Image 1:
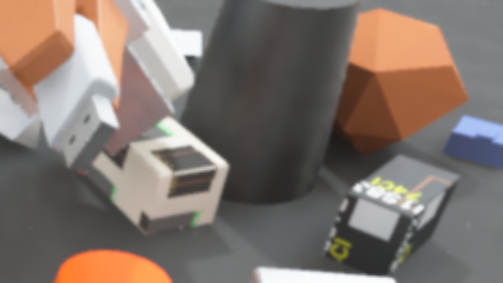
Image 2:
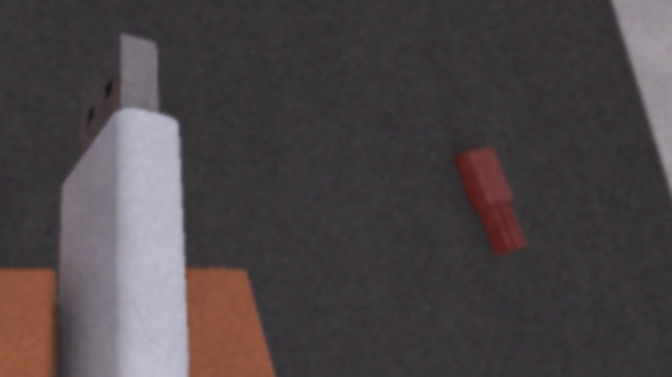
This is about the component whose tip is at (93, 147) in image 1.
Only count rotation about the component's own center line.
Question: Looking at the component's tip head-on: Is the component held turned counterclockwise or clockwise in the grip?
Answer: counterclockwise
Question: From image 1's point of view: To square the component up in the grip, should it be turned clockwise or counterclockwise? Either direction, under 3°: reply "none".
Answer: clockwise
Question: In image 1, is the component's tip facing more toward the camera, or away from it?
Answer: toward
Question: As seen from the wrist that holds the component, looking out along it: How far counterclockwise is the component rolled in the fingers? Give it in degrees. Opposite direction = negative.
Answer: -23
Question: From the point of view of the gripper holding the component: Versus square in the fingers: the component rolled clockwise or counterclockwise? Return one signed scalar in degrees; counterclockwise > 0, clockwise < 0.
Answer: -23
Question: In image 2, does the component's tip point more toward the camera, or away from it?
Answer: away
